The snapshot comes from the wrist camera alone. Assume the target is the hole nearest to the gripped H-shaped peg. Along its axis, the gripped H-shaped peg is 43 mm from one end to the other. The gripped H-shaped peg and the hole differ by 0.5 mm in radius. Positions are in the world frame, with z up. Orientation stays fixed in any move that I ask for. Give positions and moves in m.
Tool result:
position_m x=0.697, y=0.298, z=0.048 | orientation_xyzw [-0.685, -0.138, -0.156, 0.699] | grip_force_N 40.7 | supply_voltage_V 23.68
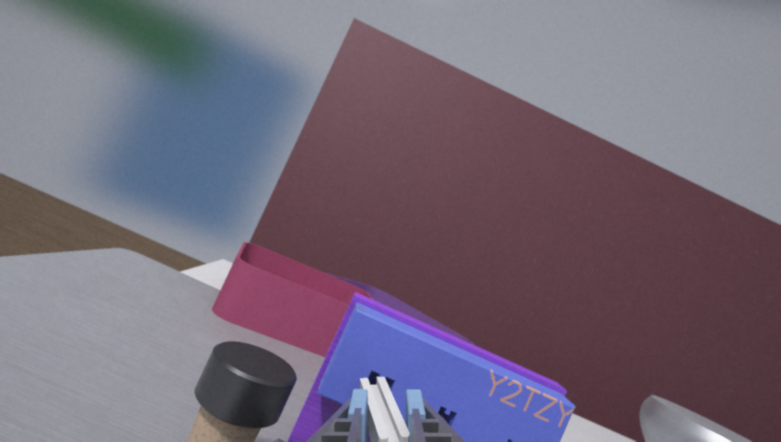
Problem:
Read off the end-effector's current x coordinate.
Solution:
0.697 m
